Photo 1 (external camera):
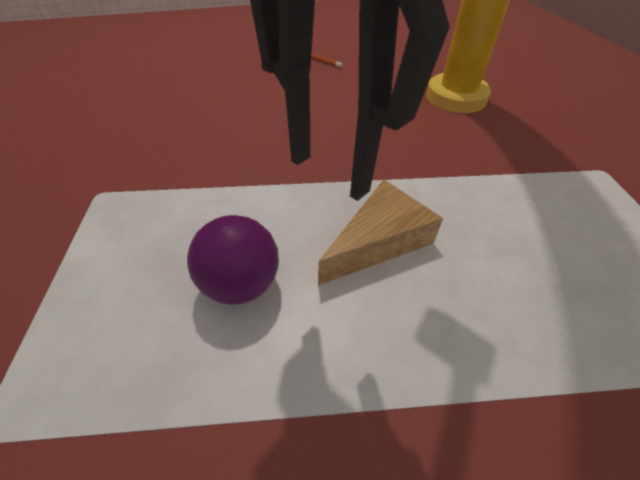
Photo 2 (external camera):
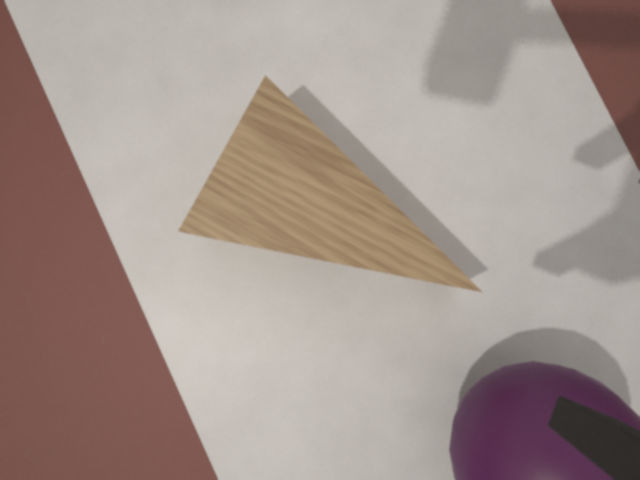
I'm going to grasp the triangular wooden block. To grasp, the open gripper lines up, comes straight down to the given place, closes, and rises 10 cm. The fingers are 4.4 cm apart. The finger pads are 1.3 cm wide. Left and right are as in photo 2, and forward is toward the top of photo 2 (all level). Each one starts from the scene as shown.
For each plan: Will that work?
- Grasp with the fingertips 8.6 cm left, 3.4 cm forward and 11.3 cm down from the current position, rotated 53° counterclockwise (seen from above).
No.
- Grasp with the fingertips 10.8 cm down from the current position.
Yes.
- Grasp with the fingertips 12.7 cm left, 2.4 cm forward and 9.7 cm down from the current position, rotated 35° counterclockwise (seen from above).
No.
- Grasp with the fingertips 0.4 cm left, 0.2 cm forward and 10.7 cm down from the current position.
Yes.
